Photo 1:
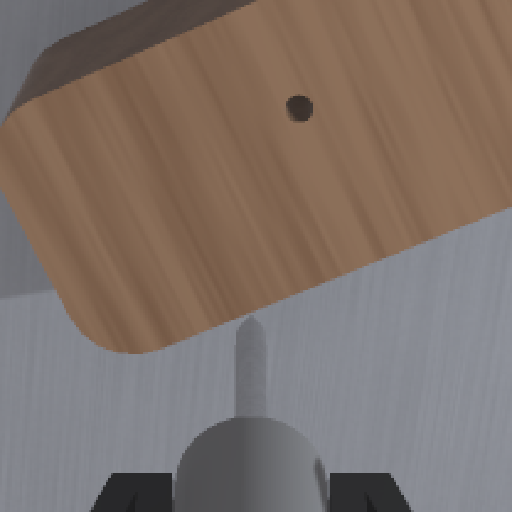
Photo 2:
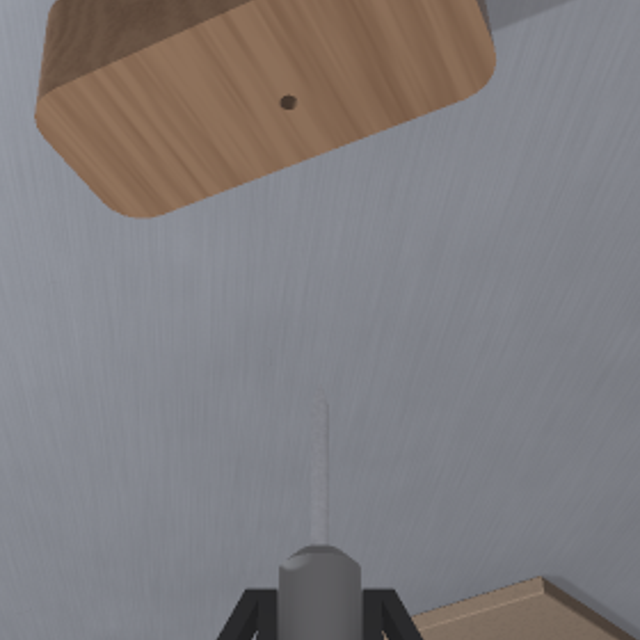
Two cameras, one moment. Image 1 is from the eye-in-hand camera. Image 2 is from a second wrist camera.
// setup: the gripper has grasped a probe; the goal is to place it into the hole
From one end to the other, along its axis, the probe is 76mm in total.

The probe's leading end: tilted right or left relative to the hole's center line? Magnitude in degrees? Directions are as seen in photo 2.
right, 3°
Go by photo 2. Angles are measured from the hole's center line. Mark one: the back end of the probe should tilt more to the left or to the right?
right
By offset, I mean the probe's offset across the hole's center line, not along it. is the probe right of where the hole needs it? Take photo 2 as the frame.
yes
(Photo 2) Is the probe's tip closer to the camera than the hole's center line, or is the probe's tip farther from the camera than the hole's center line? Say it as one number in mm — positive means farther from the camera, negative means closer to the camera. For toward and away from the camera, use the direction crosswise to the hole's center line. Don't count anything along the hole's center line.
0.4
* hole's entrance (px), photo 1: (298, 108)
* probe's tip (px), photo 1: (251, 317)
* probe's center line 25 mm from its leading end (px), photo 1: (251, 467)
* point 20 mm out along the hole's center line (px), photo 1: (294, 173)
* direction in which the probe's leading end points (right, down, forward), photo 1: [0.00, -0.36, 0.93]
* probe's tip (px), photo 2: (319, 384)
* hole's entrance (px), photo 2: (288, 102)
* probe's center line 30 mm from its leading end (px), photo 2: (319, 591)
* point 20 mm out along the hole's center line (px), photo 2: (292, 194)
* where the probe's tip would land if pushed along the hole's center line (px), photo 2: (304, 103)
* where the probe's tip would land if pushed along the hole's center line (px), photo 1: (274, 105)
